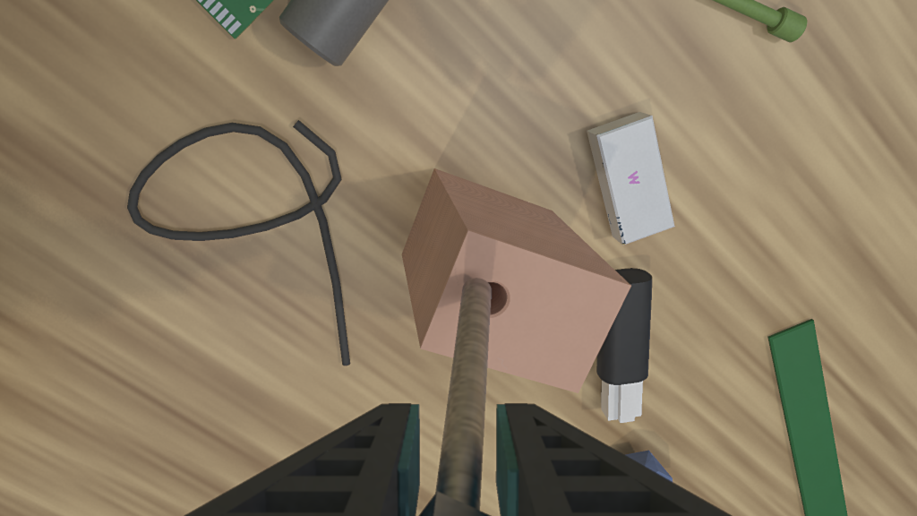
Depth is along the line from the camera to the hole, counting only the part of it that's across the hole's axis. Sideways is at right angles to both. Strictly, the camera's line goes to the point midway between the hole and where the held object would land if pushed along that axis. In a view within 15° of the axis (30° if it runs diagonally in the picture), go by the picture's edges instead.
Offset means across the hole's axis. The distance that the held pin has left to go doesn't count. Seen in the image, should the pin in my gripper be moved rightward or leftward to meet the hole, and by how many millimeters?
Rightward, 2 mm
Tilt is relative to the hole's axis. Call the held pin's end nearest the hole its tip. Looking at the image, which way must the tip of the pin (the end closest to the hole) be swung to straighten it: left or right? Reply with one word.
left
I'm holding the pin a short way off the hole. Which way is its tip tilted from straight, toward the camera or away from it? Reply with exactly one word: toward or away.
toward
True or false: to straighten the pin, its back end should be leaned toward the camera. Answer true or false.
true
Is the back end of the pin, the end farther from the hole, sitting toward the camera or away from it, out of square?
Away from it
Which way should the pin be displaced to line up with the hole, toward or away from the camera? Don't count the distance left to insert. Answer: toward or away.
away
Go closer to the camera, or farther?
Farther.
